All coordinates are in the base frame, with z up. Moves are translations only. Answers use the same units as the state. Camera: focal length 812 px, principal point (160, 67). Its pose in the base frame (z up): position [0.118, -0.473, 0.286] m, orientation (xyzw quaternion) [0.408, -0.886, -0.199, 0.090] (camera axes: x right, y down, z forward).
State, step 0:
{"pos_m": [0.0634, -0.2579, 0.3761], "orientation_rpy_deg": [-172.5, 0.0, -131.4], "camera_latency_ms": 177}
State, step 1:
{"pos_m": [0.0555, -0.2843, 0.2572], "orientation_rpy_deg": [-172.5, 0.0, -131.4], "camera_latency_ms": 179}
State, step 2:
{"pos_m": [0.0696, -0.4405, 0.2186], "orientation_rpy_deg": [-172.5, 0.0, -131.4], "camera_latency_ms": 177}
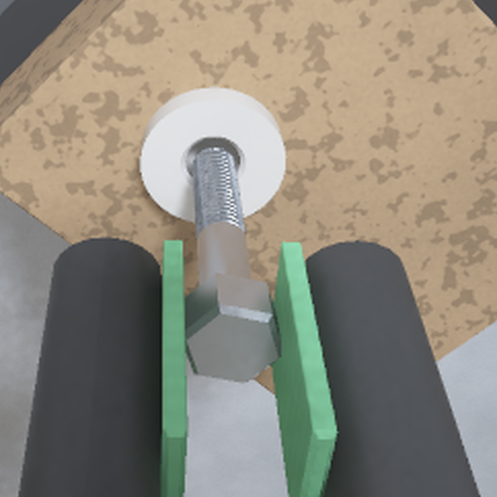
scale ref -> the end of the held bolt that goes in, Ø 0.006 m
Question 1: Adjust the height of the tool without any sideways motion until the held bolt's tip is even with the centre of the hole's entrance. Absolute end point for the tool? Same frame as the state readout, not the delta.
[0.0696, -0.4405, 0.2184]
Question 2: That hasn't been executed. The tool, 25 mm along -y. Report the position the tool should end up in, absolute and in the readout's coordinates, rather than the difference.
[0.0696, -0.4655, 0.2186]
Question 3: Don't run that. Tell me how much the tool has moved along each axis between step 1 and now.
[0.0141, -0.1562, -0.0386]
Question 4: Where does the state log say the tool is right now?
[0.0696, -0.4405, 0.2186]
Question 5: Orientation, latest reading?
[-172.5, 0.0, -131.4]
